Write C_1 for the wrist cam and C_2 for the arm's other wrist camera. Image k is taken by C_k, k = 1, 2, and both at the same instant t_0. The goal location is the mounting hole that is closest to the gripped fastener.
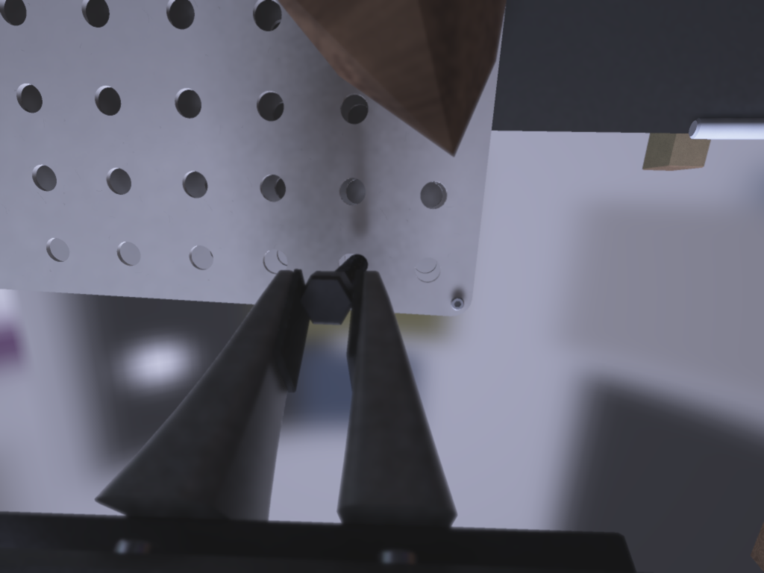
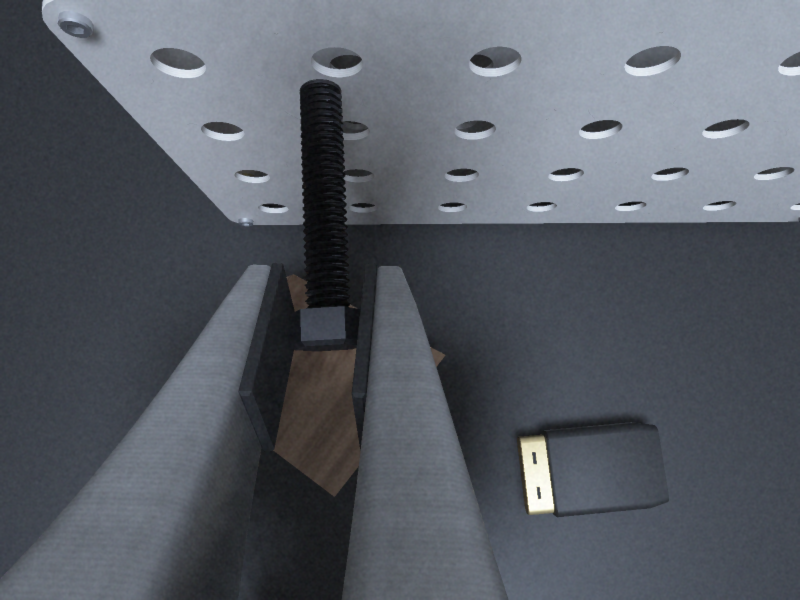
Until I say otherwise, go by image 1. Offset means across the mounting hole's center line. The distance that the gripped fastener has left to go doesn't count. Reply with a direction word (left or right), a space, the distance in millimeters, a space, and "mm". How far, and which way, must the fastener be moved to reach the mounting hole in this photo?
left 3.3 mm

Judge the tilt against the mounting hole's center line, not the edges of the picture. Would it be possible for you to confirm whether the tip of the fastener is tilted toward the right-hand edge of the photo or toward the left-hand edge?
It is tilted toward the right-hand edge.

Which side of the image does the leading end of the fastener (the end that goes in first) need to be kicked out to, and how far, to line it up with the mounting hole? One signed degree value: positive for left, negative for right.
3°

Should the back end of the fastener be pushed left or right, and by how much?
Right, 3°

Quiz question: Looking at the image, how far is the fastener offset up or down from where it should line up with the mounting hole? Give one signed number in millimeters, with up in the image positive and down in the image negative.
+1.5 mm

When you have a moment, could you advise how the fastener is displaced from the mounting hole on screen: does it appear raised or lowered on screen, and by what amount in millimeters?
Raised, 1.5 mm

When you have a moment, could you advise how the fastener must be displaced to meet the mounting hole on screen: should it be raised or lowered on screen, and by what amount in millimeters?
Lowered, 1.5 mm
